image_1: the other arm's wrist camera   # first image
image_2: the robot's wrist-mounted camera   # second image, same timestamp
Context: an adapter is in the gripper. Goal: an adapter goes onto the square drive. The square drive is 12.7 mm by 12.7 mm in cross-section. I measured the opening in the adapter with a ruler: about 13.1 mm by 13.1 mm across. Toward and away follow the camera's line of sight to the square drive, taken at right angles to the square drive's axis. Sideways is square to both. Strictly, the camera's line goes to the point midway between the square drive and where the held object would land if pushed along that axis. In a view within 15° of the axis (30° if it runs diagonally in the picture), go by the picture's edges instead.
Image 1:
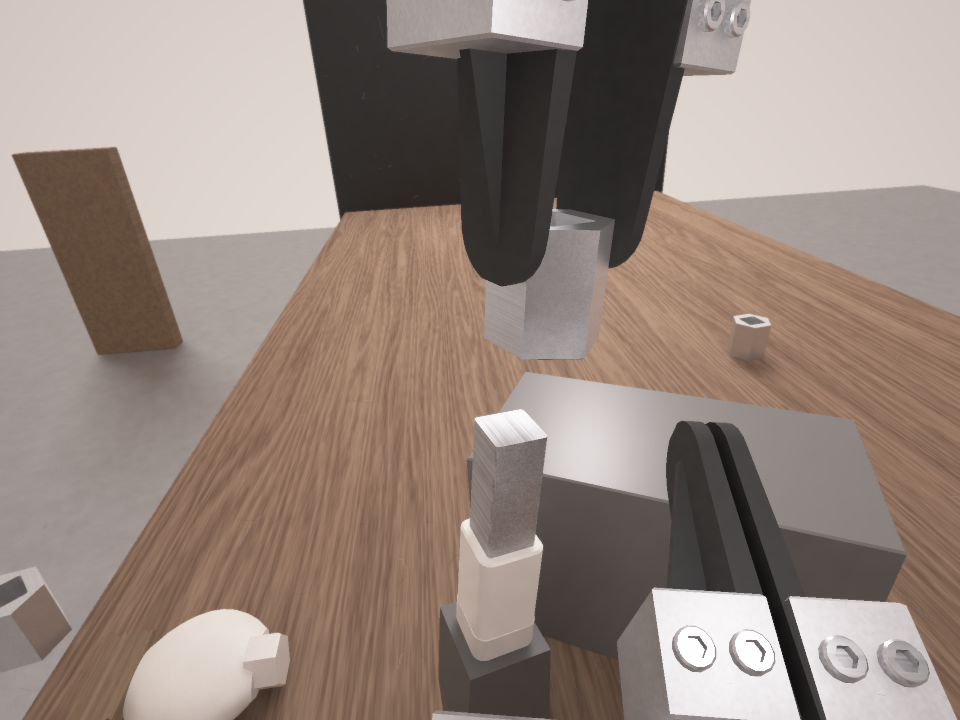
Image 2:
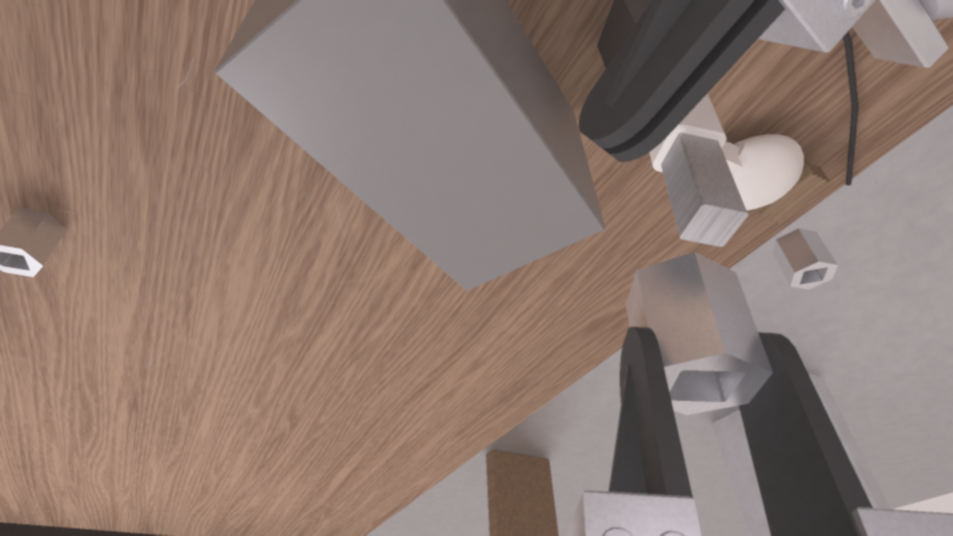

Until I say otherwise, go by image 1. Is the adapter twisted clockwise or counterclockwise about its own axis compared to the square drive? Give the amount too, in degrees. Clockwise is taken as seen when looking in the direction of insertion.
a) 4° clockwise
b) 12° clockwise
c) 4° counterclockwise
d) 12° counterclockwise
d
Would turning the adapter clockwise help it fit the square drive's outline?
Yes.
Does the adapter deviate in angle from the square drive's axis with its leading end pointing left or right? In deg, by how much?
1° right
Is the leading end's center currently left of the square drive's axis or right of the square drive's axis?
Right
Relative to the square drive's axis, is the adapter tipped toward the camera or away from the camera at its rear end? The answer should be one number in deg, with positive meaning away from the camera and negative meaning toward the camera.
-1
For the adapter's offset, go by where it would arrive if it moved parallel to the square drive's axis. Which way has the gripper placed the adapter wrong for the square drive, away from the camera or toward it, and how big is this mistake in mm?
Away from the camera, 10.7 mm.
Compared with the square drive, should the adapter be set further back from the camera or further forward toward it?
Further forward
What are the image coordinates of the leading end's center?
[541, 338]
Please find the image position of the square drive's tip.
[510, 427]
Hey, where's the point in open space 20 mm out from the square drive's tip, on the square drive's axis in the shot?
[517, 345]
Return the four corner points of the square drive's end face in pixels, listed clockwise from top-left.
[473, 417], [522, 409], [549, 437], [496, 447]
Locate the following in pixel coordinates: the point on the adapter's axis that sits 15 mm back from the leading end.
[547, 274]
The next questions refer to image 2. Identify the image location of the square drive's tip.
[713, 226]
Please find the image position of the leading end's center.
[678, 288]
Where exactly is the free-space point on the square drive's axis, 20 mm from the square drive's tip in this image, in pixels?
[732, 285]
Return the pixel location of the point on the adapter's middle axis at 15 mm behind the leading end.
[691, 339]
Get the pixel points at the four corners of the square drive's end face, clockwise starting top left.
[702, 203], [749, 213], [722, 247], [678, 238]
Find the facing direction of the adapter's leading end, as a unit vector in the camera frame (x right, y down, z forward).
[0.05, -0.75, 0.66]
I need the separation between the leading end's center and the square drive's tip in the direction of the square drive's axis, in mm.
17.8
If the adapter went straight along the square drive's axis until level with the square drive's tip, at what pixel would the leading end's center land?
[665, 236]
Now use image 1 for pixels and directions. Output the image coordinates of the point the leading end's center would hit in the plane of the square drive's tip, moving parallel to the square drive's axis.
[534, 406]
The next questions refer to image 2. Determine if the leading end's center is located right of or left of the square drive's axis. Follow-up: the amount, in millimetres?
11.8 mm left
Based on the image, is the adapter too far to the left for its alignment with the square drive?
Yes
